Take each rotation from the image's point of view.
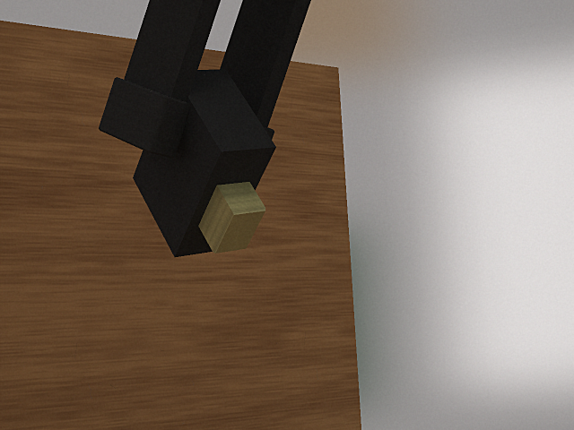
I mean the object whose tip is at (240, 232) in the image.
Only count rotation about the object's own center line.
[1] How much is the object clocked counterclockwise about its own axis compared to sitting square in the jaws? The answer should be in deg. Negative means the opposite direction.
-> 20

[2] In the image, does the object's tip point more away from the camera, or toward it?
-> Toward
